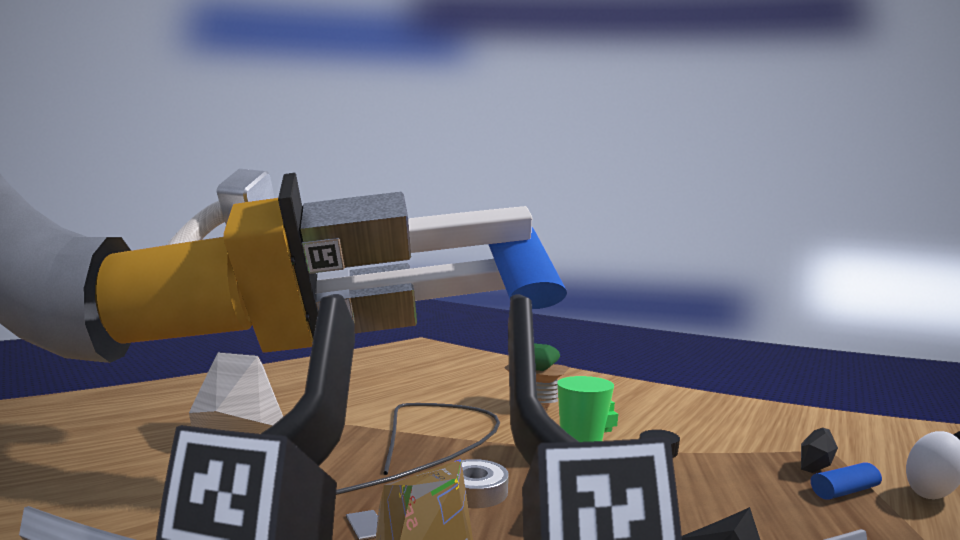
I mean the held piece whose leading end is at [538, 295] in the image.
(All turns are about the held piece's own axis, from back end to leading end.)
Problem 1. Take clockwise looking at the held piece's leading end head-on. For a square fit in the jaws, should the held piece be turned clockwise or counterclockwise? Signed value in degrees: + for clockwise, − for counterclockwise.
-7
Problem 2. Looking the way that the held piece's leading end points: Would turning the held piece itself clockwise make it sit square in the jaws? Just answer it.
Yes
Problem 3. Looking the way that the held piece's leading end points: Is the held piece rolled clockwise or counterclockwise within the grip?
Counterclockwise
